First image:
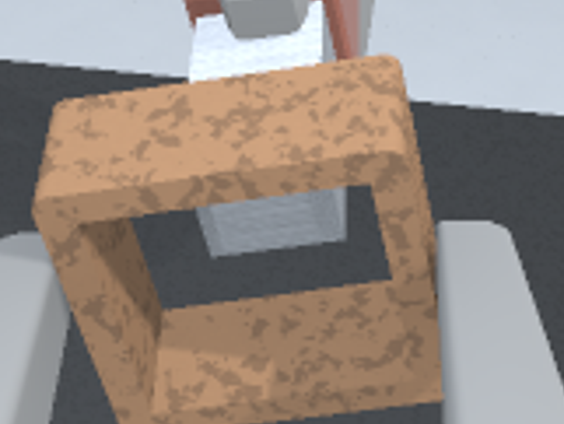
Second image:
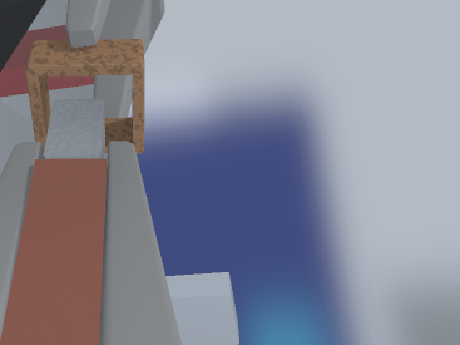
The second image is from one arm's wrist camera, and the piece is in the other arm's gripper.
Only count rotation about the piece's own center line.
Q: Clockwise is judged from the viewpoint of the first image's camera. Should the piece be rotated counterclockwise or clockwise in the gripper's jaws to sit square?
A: Clockwise
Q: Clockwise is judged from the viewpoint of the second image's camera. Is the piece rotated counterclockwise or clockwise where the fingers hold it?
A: Clockwise
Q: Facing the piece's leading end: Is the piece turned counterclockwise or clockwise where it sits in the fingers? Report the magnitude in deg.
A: 7.5 deg clockwise
